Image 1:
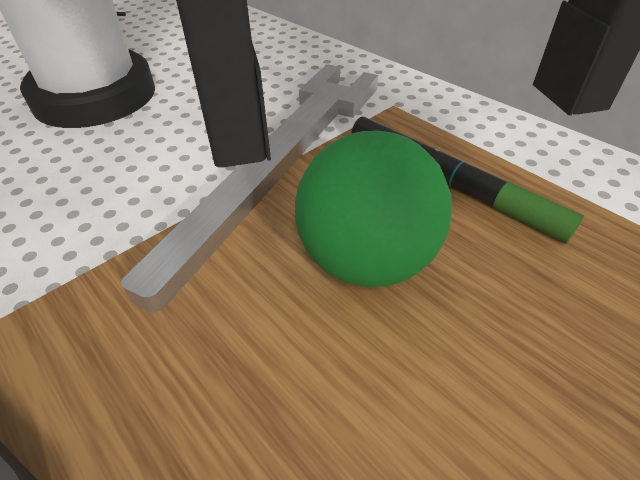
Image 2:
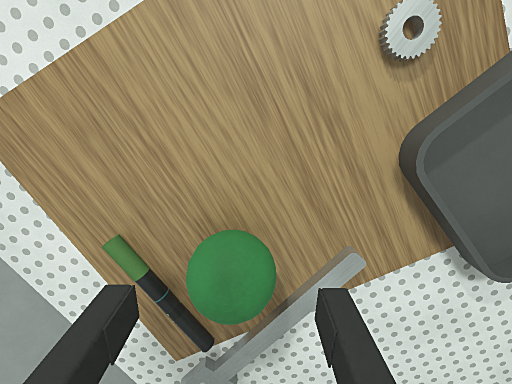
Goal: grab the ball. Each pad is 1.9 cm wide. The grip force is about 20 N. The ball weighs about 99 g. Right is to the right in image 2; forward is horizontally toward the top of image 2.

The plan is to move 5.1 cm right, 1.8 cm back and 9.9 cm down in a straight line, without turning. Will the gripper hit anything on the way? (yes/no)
yes
